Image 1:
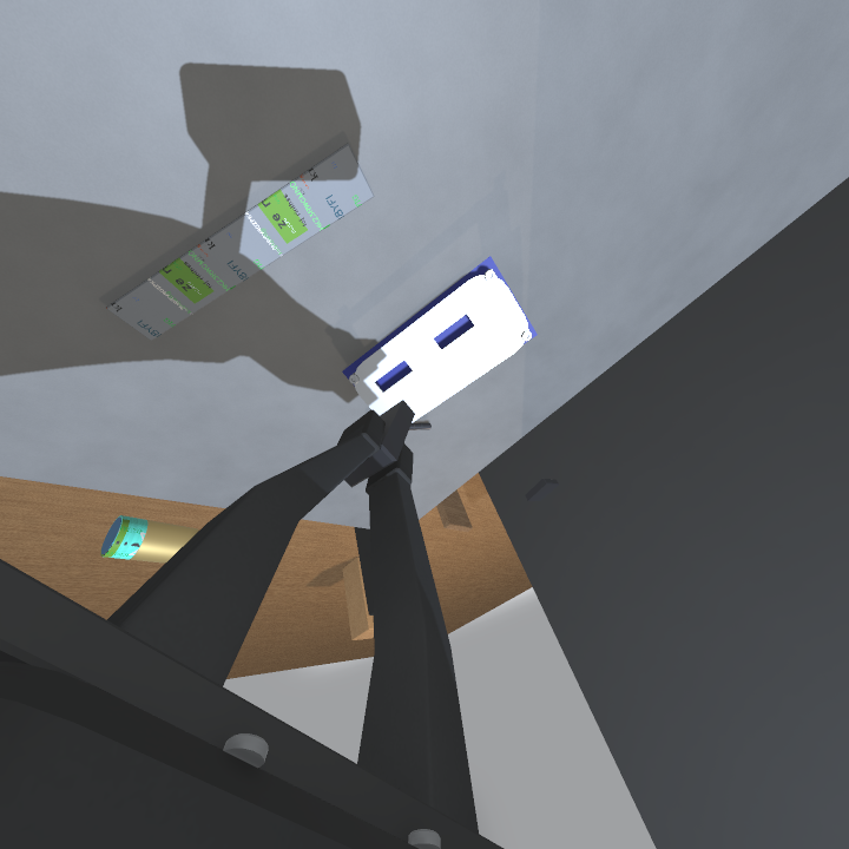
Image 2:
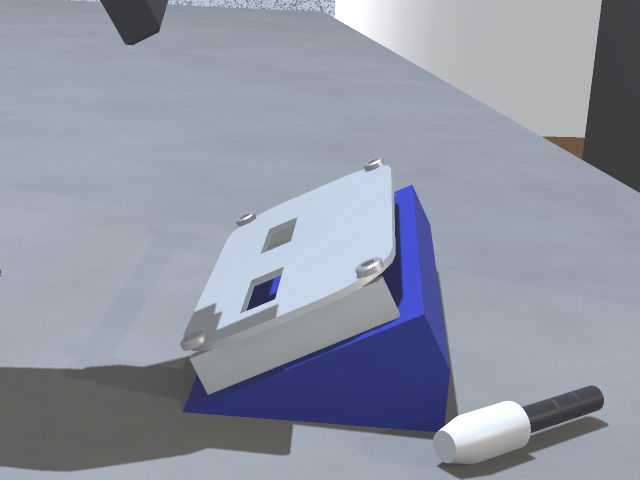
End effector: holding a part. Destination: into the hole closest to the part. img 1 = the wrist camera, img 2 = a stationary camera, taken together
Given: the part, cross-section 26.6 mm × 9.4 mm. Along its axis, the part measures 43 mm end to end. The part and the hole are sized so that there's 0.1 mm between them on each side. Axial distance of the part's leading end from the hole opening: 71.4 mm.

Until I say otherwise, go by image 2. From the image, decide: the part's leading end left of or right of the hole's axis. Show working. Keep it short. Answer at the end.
Tip at (150, 25), hole at (262, 289)
Gap along the axis ≈ 71.4 mm
Pushed straight in, it lands at (273, 281)
Its miss has a component of 13.1 px right
Scale that way ≈ 3.9 px/mm
Offset = 13.1 / 3.9 = 3.4 mm
Answer: Right

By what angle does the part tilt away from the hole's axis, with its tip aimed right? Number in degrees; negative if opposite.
4

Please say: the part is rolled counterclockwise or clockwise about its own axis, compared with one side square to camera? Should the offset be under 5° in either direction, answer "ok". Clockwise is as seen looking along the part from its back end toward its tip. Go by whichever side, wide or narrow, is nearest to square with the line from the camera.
Clockwise

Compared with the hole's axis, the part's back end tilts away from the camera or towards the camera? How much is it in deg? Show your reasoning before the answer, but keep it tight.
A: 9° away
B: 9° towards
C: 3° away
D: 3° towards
If it were straight, the part would be seen about 89° from end-on
It's seen about 80° from end-on
Its back end leans 89 - 80 = 9° towards the camera, so its tip points away from the camera
Answer: B

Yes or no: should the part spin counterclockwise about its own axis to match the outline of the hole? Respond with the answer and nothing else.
No

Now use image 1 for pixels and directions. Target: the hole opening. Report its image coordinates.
(393, 376)

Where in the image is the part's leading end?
(390, 418)

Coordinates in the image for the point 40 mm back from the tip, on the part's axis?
(367, 464)

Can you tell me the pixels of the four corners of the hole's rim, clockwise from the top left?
(374, 382), (404, 360), (412, 370), (383, 392)

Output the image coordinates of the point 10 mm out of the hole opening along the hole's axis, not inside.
(392, 381)

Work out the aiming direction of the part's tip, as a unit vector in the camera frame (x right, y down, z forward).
[0.15, -0.49, 0.86]

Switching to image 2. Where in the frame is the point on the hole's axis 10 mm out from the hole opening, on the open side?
(246, 254)

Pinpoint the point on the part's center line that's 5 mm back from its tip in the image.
(139, 7)

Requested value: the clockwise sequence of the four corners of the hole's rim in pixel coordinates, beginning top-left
(251, 280), (284, 266), (275, 299), (239, 313)

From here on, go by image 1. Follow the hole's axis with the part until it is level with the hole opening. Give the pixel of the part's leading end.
(399, 377)
